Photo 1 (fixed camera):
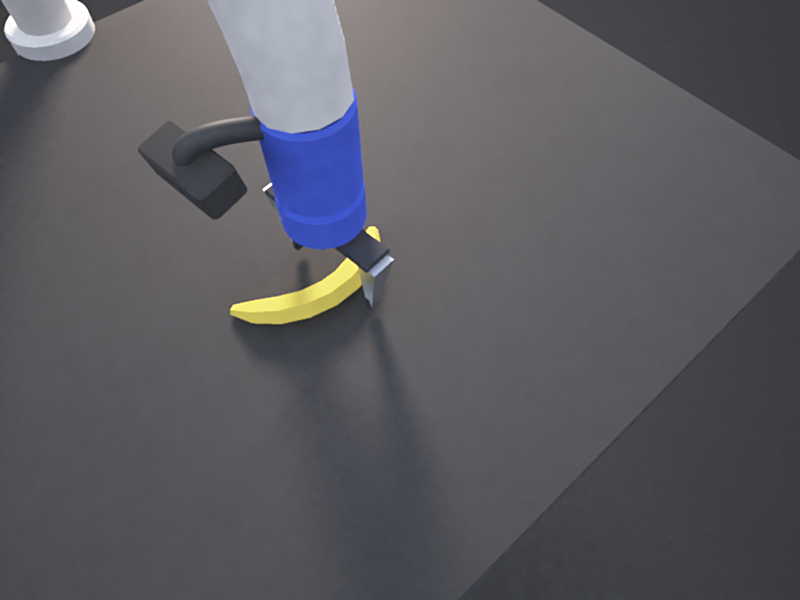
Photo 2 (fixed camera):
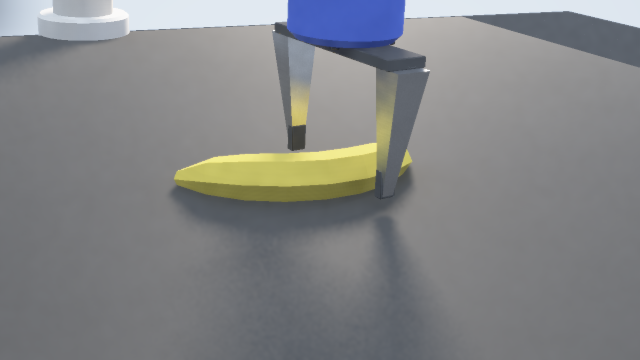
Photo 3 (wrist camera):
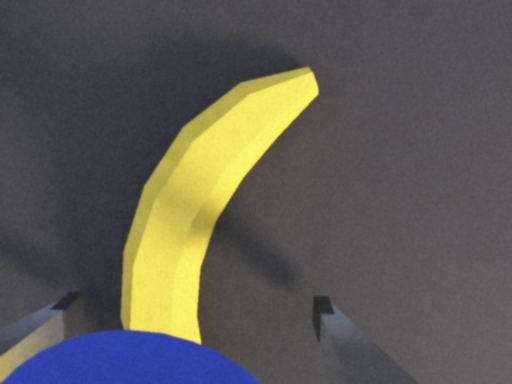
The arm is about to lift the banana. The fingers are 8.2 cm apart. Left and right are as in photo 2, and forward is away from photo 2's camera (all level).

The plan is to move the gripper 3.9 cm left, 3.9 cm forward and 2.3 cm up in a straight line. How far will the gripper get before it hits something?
About 1.9 cm
